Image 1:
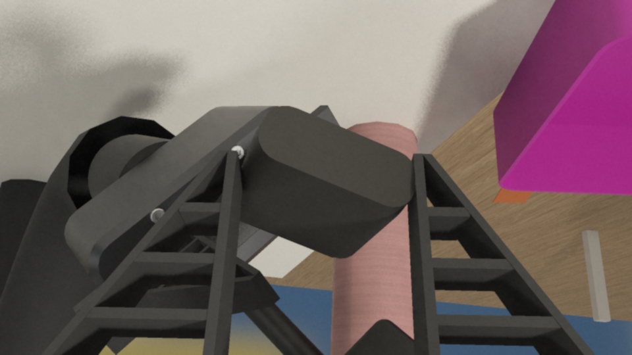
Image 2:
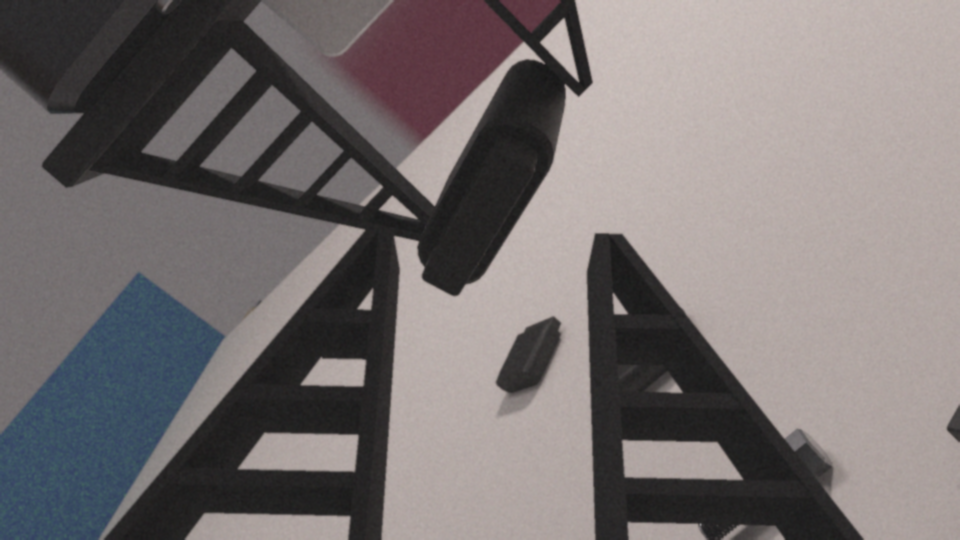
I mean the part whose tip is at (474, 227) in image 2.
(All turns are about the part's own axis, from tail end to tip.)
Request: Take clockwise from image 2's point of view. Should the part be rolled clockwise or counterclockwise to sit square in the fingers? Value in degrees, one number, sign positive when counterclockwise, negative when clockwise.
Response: -16

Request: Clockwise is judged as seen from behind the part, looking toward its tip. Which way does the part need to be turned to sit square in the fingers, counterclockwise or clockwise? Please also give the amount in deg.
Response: counterclockwise, 16°
